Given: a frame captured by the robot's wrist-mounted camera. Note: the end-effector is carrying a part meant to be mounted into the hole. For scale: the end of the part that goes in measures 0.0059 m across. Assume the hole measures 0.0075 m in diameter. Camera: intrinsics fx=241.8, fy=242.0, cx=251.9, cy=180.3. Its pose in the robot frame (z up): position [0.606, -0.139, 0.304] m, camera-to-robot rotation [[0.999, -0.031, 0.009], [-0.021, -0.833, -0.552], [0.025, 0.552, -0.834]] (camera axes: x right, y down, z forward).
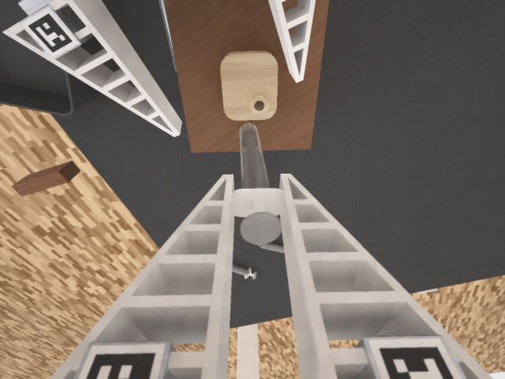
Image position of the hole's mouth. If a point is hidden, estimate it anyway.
(259, 105)

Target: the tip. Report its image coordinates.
(247, 125)

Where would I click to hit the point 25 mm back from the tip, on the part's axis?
(249, 139)

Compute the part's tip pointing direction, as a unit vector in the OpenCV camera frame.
[-0.06, -0.55, 0.83]

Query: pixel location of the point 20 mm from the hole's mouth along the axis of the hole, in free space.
(260, 114)

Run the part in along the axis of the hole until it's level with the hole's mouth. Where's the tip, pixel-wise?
(247, 122)

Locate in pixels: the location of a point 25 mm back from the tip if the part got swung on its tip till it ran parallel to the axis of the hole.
(248, 139)

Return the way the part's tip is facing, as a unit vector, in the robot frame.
[-0.04, 0.00, -1.00]

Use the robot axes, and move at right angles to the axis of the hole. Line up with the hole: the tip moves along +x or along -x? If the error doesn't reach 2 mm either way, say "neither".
+x

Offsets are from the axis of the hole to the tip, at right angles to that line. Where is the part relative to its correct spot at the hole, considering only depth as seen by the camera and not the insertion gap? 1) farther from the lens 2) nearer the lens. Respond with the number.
1

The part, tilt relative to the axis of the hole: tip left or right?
Left

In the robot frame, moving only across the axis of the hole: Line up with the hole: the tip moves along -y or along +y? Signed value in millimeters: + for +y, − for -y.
12.5

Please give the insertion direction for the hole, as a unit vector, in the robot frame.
[0.00, 0.00, -1.00]
